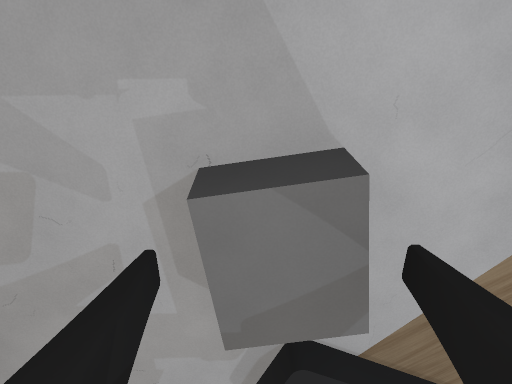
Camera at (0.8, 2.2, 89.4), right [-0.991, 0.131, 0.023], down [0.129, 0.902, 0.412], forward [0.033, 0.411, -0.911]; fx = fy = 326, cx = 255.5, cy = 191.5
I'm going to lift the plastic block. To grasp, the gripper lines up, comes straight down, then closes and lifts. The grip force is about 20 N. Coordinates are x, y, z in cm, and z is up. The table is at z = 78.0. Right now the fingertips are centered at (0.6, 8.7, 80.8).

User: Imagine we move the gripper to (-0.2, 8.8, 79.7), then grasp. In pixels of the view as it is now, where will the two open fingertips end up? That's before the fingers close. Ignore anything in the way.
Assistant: (187, 246) and (413, 242)

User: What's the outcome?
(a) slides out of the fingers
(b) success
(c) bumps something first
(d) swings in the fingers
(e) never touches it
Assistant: b
